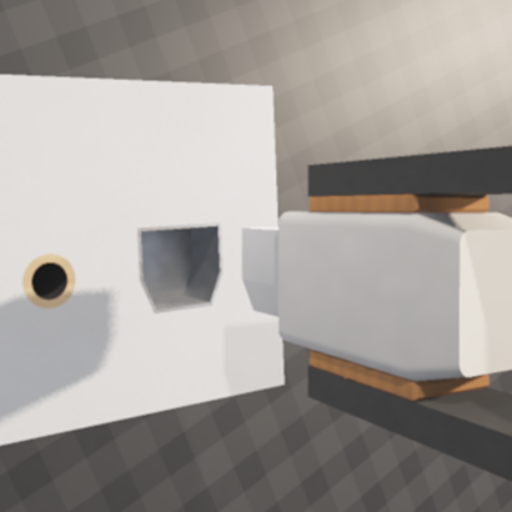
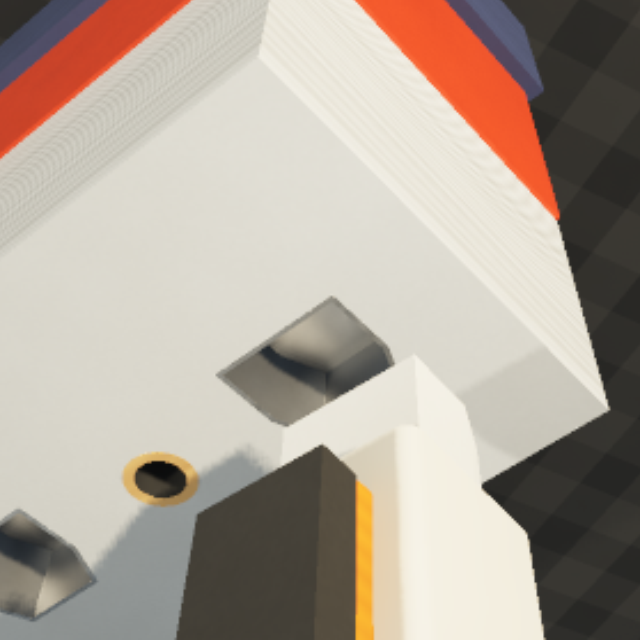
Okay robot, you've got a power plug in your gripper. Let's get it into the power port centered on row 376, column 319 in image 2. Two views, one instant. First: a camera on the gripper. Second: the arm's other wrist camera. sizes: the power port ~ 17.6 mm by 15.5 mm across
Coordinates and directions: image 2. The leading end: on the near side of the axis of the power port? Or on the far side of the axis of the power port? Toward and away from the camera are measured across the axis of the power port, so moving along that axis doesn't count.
near side
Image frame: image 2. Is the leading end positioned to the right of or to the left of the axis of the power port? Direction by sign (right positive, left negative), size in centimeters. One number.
0.81
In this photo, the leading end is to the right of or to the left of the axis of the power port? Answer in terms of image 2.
right
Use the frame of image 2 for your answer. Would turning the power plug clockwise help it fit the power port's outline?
No.
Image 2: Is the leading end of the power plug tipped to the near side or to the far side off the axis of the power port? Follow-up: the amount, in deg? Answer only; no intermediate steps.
0°
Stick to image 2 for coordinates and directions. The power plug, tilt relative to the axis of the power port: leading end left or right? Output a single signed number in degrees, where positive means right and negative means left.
0
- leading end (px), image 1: (279, 267)
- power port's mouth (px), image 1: (182, 267)
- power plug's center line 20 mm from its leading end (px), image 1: (362, 279)
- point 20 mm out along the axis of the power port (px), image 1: (240, 277)
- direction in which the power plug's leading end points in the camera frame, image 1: [-0.42, 0.00, 0.91]
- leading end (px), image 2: (390, 432)
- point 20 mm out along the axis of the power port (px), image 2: (312, 510)
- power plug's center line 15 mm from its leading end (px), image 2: (394, 554)
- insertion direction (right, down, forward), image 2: [-0.01, -0.47, 0.88]
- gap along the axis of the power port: 1.63 cm
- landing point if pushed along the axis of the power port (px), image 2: (387, 328)
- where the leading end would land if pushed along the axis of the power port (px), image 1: (229, 260)
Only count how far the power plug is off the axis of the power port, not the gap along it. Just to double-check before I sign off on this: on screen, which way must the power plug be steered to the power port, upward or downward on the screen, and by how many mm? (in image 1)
Downward, 2.8 mm
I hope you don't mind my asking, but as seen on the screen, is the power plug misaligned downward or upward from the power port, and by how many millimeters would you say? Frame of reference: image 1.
Upward, 2.8 mm
